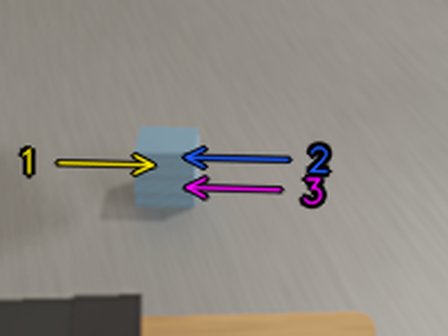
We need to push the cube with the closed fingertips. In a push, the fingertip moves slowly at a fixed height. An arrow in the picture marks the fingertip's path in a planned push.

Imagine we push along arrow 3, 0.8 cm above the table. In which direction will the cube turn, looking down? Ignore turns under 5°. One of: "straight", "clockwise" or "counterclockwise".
clockwise
